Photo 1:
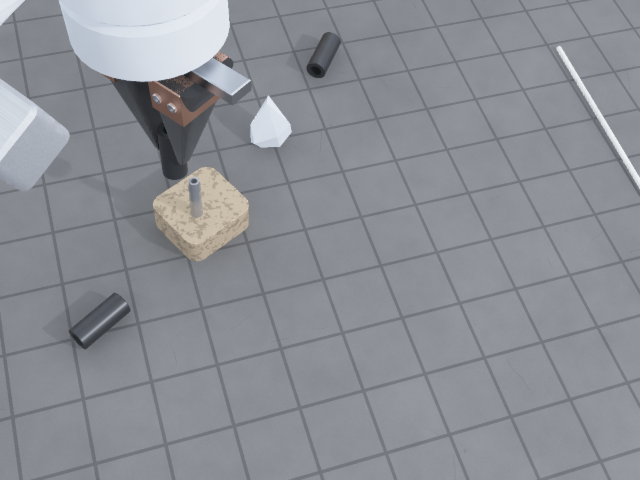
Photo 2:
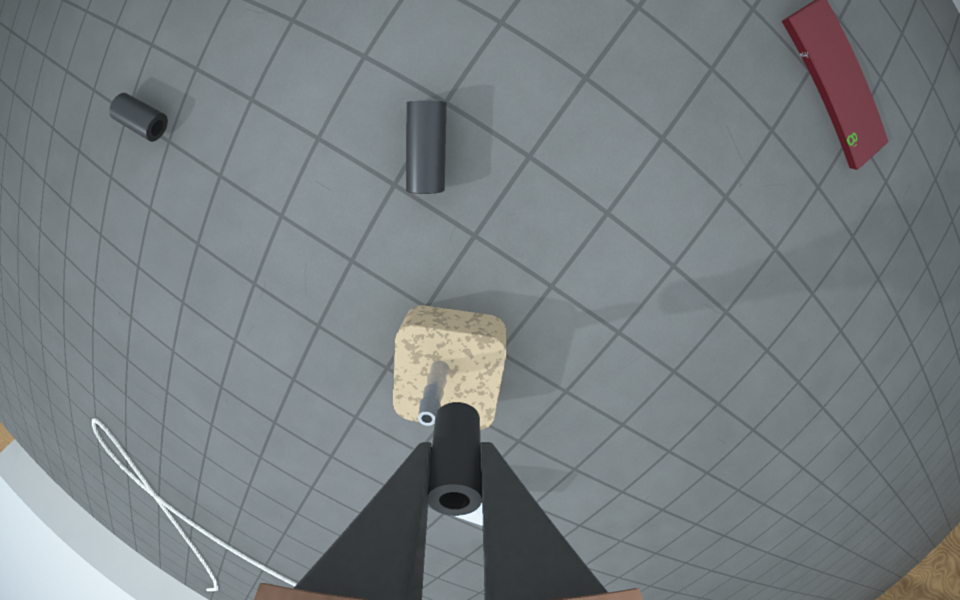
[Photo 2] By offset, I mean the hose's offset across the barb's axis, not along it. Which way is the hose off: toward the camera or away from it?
Toward the camera, 4.8 mm.
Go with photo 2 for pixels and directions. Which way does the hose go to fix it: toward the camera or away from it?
Away from the camera, 4.8 mm.
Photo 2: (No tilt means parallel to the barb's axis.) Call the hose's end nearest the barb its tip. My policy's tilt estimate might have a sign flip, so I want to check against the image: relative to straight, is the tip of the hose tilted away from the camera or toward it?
The tip is tilted toward the camera.
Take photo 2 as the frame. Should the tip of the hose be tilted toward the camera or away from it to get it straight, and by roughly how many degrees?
Away from the camera, 3°
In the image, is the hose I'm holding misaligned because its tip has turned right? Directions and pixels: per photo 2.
No
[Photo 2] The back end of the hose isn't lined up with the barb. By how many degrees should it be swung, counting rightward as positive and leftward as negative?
-5°
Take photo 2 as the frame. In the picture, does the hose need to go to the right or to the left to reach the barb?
It needs to go to the left.
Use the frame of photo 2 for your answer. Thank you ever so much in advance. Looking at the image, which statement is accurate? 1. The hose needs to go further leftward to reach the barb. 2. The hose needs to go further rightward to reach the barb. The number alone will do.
1
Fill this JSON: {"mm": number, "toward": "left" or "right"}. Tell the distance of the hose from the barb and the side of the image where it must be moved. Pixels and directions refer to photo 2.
{"mm": 8.0, "toward": "left"}
